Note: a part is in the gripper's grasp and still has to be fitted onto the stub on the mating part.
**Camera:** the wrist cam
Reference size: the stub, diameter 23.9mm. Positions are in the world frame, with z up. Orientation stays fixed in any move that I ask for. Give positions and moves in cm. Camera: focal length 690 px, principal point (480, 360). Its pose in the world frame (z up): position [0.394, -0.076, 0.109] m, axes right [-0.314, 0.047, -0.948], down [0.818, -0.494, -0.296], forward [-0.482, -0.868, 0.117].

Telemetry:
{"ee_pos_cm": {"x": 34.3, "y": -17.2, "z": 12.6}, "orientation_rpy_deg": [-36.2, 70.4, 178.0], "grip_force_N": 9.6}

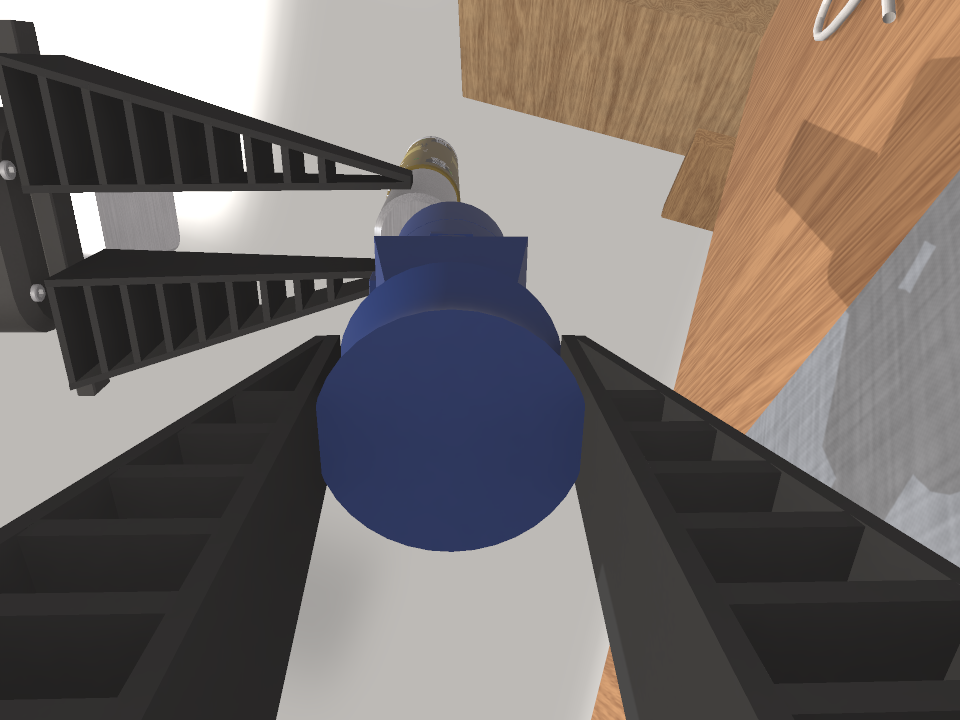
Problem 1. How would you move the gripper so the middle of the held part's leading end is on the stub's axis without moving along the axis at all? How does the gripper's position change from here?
{"x": 0.3, "y": 0.1, "z": 0.9}

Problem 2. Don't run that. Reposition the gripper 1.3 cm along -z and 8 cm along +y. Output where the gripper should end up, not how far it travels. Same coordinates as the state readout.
{"x": 34.3, "y": -9.2, "z": 11.3}
